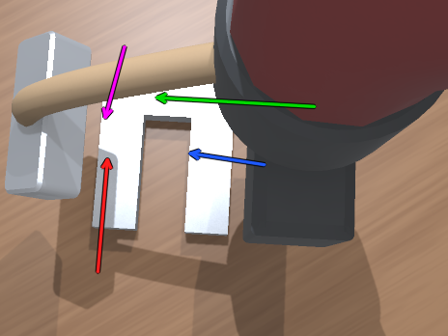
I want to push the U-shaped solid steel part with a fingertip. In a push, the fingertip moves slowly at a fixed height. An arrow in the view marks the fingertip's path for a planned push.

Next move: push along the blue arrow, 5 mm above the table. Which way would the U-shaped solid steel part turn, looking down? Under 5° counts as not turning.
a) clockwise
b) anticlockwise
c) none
c
